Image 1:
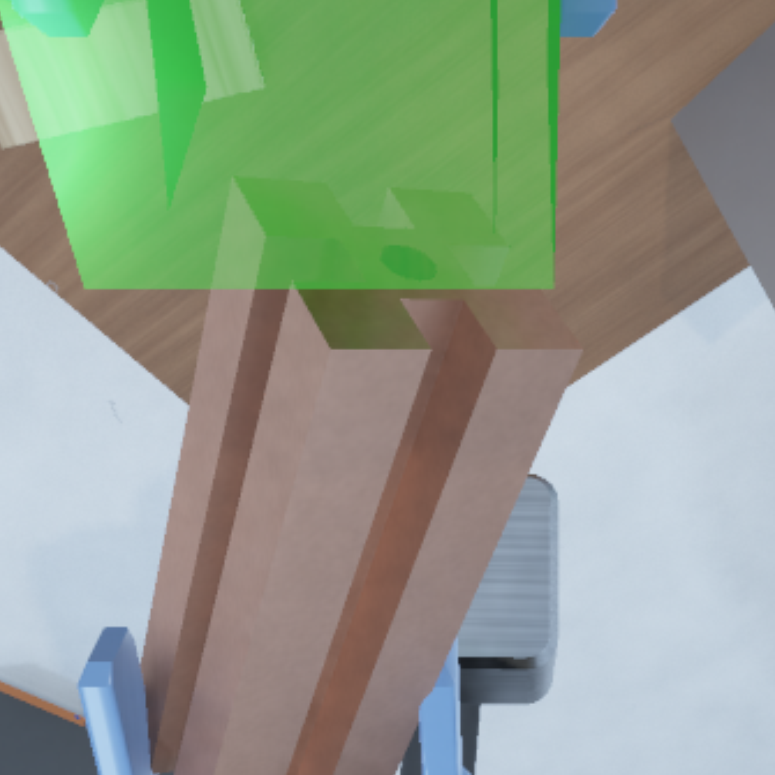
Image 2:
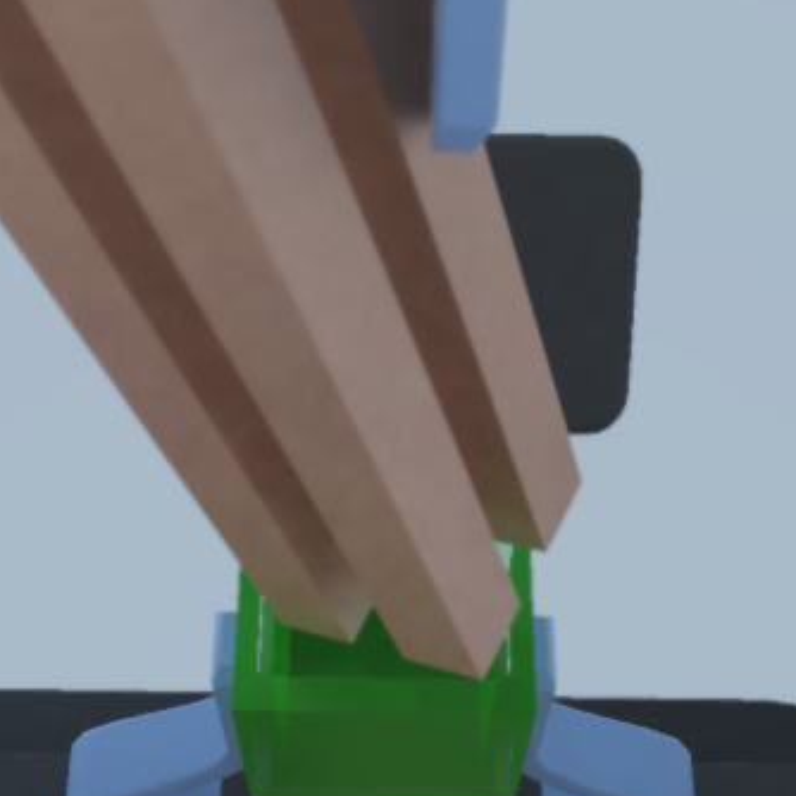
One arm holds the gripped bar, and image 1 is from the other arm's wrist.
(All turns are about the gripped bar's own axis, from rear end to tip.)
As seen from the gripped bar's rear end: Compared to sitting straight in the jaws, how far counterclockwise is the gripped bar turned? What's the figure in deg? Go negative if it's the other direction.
-27
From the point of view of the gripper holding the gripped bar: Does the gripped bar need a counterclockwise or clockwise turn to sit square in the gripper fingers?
Counterclockwise
